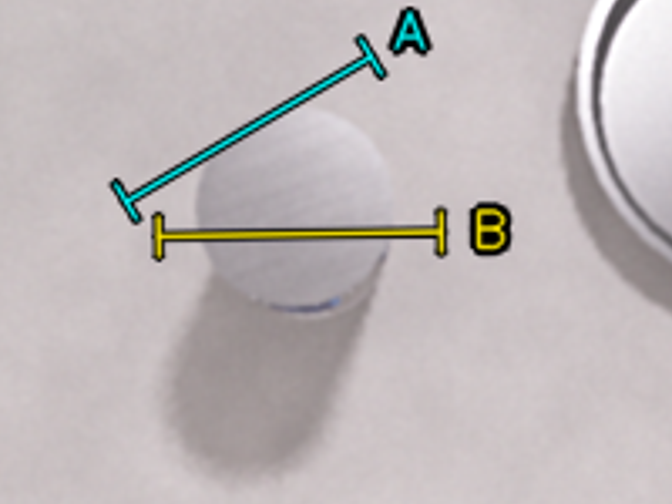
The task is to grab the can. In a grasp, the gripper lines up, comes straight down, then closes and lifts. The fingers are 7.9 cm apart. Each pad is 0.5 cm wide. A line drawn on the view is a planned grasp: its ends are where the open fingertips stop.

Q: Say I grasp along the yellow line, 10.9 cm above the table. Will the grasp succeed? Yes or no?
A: Yes
